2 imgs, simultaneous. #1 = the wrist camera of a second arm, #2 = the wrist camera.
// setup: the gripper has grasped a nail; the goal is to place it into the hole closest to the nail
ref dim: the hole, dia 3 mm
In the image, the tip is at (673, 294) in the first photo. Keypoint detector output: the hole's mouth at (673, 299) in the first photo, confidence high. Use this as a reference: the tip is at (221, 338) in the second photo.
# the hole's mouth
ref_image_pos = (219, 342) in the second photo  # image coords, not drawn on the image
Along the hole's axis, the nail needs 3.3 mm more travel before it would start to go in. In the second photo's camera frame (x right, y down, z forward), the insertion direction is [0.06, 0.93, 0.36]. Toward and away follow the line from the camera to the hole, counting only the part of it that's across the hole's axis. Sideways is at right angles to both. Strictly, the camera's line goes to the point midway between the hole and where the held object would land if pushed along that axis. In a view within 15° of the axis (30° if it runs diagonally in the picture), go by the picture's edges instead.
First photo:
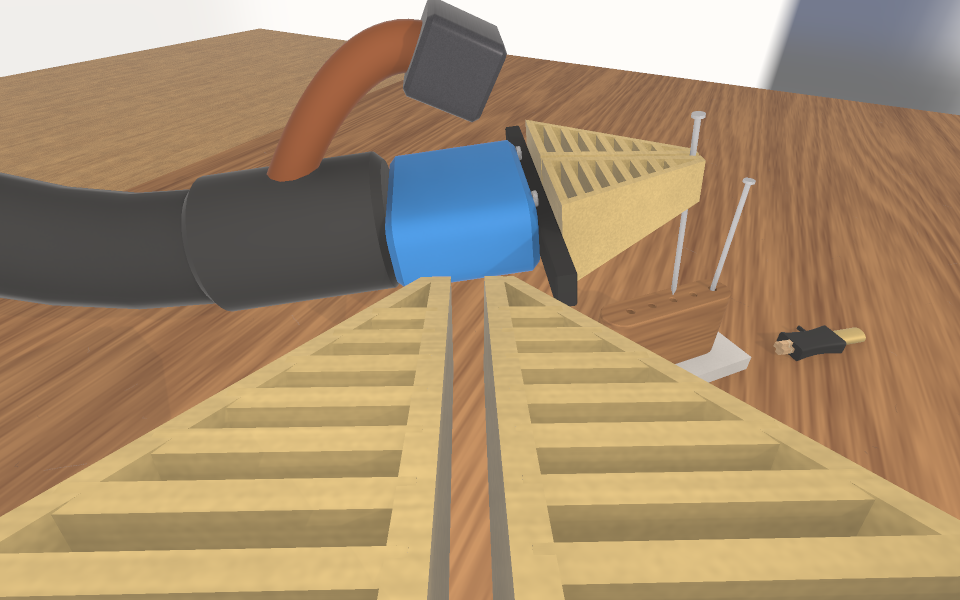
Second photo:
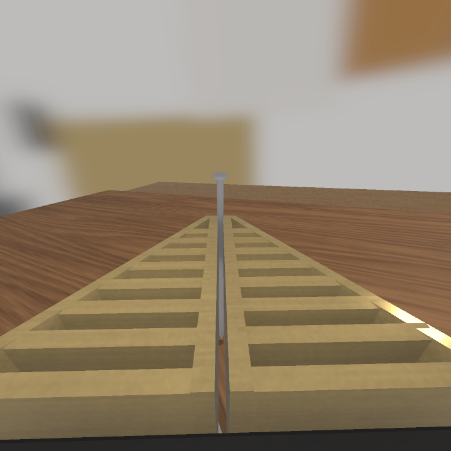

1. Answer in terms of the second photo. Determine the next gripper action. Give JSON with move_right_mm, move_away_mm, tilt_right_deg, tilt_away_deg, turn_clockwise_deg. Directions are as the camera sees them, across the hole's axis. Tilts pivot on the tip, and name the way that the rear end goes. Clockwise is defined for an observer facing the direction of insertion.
{"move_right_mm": -0.9, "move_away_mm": 1.4, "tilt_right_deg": -3, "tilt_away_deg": 9, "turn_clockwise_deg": 0}
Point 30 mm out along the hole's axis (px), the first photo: (692, 235)
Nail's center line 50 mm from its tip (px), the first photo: (688, 184)
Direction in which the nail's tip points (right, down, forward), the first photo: [0.11, 0.77, 0.63]
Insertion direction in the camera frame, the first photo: [-0.04, 0.82, 0.57]
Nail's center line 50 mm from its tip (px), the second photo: (220, 247)
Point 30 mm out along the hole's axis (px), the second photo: (214, 287)
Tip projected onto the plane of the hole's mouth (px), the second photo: (222, 344)
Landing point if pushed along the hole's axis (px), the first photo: (671, 301)
